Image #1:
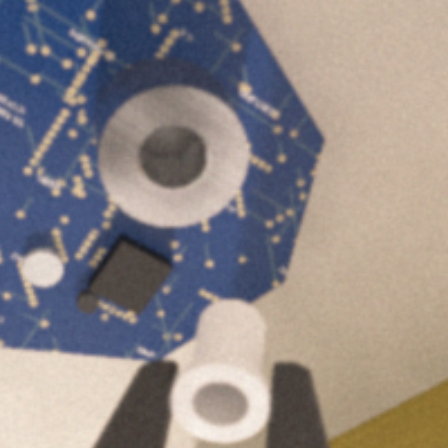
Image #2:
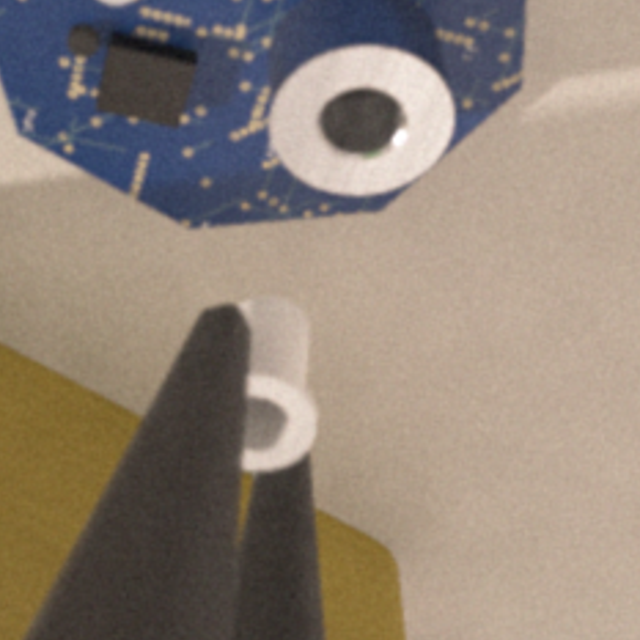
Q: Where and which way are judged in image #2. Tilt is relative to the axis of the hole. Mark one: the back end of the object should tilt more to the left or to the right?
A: right
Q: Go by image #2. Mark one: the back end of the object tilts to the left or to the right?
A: left
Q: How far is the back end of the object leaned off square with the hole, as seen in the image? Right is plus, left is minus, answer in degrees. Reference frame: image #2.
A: -5°
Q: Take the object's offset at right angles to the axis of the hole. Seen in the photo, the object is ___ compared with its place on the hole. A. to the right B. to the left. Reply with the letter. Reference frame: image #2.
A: B
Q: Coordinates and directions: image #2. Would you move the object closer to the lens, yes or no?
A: Yes
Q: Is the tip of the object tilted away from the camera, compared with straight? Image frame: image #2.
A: Yes
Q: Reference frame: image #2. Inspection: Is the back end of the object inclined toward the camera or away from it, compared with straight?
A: The back end is inclined 13° toward the camera.
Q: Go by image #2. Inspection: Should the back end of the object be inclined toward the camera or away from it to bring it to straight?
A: The back end should be inclined 13° away from the camera.
